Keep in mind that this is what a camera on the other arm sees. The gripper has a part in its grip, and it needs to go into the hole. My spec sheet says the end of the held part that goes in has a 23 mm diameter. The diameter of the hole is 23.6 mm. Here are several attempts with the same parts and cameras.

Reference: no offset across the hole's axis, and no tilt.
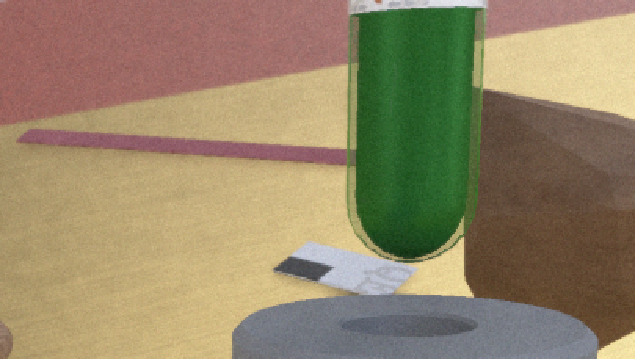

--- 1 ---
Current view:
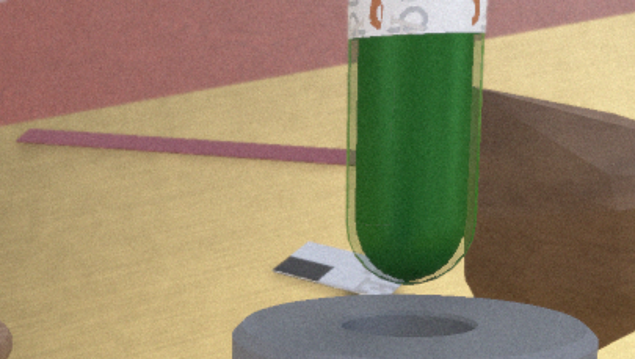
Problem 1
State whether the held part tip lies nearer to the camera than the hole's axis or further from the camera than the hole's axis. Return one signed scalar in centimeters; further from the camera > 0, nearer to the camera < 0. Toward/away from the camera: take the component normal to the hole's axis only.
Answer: 0.00

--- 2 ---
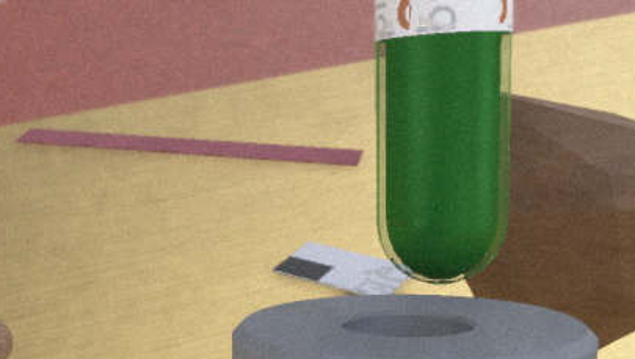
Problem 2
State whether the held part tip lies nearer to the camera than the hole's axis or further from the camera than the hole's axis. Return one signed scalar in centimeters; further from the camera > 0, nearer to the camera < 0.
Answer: 0.20

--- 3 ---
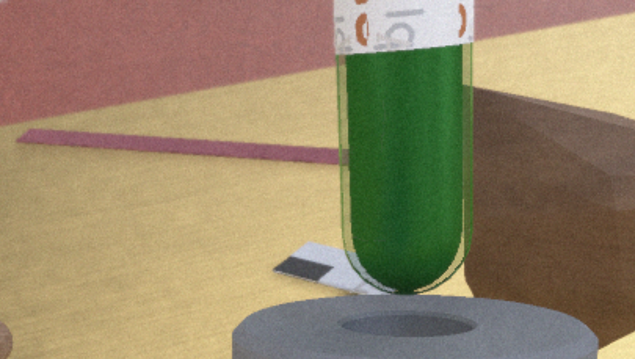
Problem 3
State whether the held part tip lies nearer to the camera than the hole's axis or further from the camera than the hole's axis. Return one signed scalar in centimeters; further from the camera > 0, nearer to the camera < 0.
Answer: -0.01

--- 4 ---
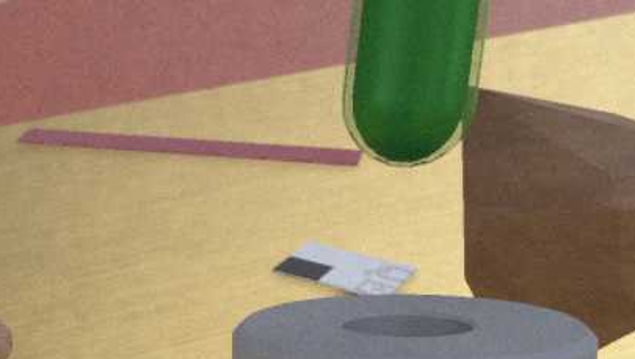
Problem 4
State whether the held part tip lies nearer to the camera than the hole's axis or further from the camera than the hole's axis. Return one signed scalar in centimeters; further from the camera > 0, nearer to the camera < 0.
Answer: -0.06

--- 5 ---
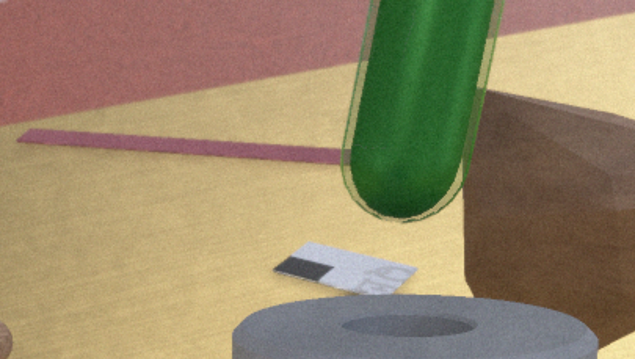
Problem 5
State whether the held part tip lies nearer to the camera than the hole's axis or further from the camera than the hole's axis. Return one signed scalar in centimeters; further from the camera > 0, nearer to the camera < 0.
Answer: 0.20

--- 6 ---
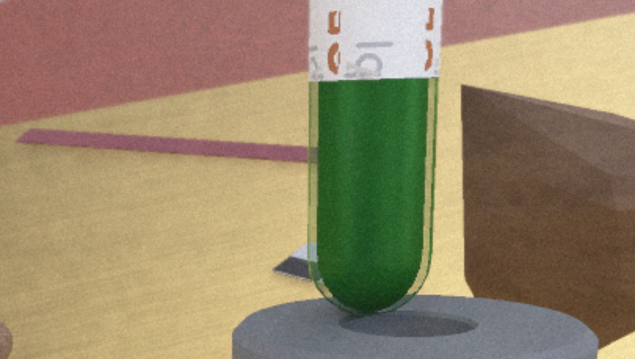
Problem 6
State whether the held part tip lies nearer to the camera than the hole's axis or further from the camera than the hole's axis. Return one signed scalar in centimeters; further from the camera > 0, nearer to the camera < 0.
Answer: 0.57

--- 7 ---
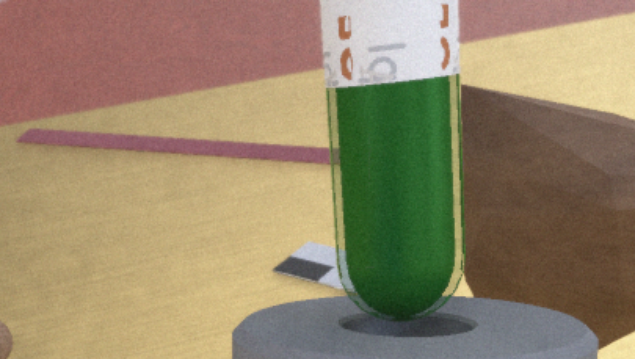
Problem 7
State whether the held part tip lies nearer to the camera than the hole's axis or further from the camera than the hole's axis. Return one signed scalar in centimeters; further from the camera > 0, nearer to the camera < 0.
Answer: 0.18
